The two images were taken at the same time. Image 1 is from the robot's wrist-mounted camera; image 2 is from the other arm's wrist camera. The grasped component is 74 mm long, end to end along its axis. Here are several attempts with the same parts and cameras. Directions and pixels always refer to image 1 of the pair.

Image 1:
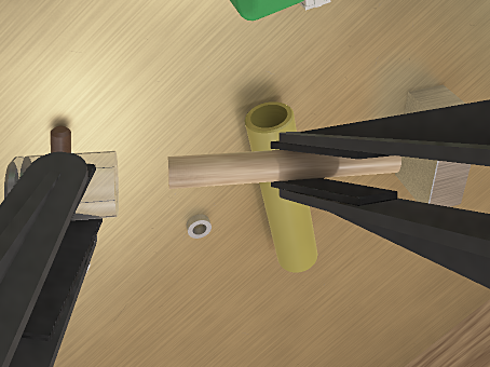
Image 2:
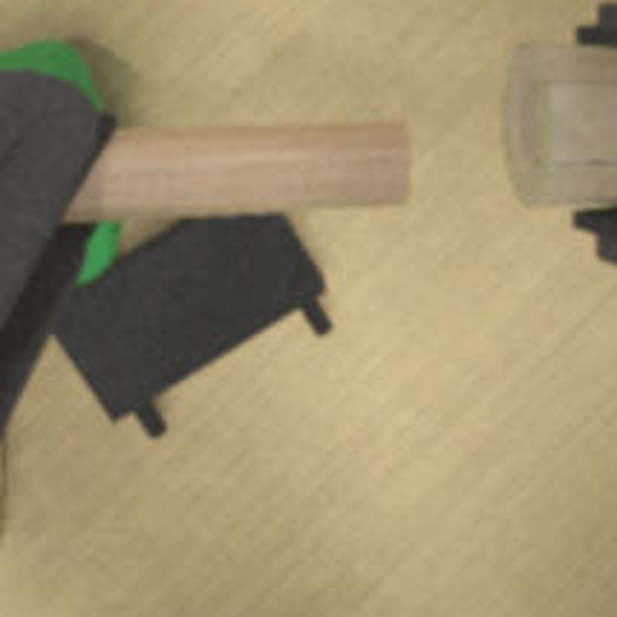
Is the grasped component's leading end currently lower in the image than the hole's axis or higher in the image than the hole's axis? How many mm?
higher, 2 mm

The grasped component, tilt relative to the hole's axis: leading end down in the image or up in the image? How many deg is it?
0°
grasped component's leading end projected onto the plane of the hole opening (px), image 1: (115, 176)
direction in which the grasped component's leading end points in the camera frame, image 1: [-0.98, 0.04, -0.21]

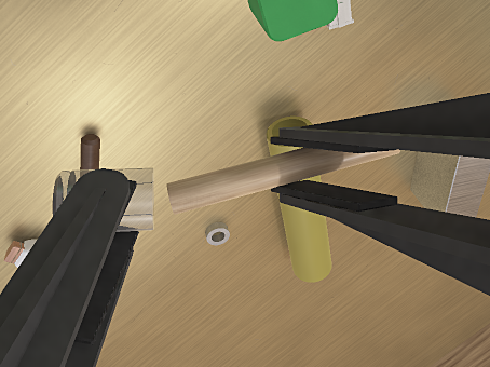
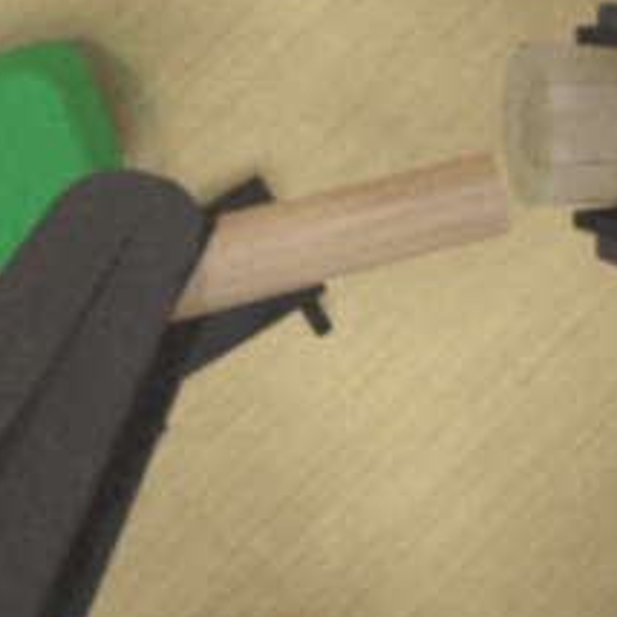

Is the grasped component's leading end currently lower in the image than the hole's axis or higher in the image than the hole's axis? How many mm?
0 mm

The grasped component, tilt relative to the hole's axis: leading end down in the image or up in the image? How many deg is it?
down, 13°
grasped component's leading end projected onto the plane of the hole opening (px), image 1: (152, 199)
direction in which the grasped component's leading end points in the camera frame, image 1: [-0.96, 0.24, -0.13]

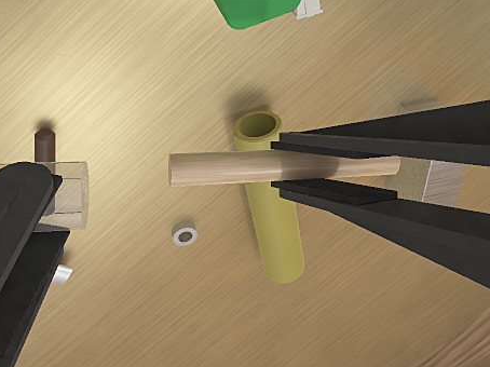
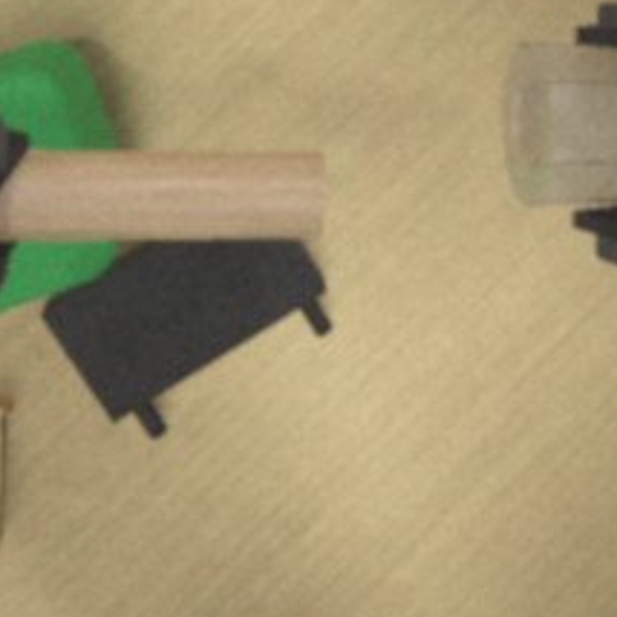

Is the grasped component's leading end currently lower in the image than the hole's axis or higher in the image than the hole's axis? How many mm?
higher, 6 mm

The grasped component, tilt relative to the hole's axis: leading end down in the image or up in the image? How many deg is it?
down, 1°
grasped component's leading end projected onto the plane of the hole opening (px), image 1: (83, 173)
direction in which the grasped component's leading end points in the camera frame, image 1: [-0.96, 0.01, -0.27]
